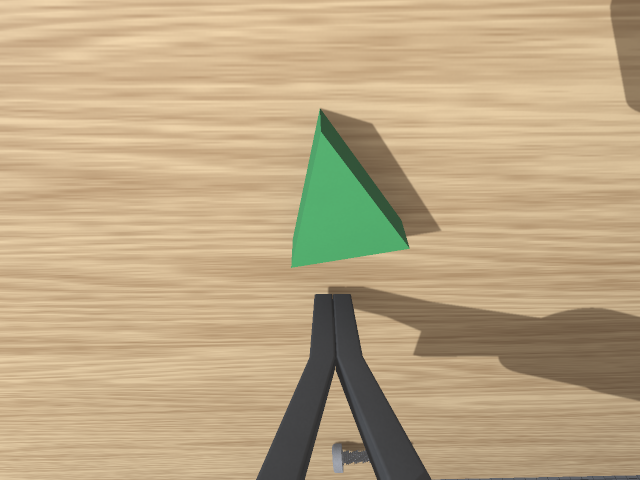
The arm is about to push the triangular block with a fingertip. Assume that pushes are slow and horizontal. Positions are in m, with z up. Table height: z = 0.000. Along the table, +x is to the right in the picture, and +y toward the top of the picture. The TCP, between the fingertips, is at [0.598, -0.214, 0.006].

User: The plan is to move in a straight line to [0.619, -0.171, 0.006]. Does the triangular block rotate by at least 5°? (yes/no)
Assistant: yes

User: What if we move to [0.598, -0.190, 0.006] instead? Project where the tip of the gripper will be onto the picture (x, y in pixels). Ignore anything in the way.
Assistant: [333, 262]

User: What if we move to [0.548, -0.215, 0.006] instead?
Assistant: [213, 304]
